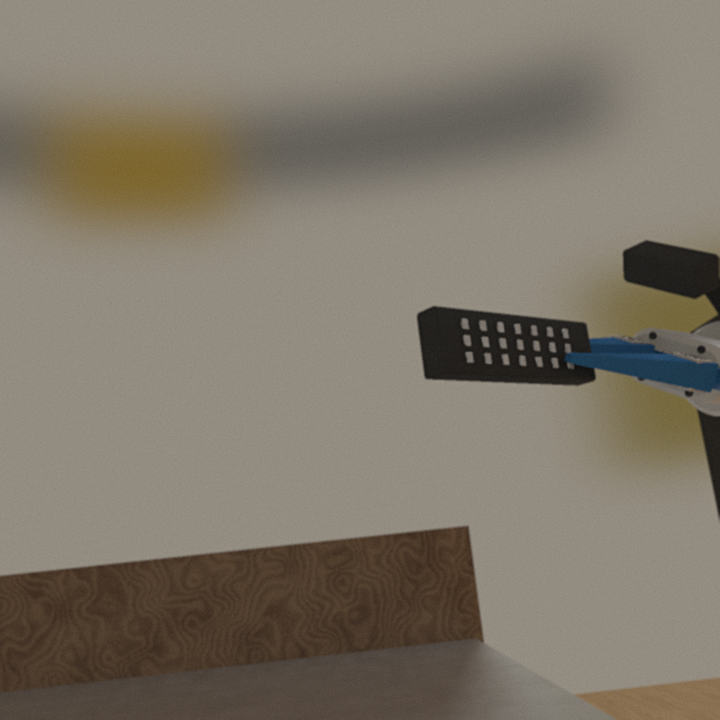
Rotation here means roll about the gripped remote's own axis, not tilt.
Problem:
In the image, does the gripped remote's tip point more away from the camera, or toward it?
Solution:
Toward

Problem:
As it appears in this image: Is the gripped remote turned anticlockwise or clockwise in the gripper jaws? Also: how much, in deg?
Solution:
Anticlockwise, 30°
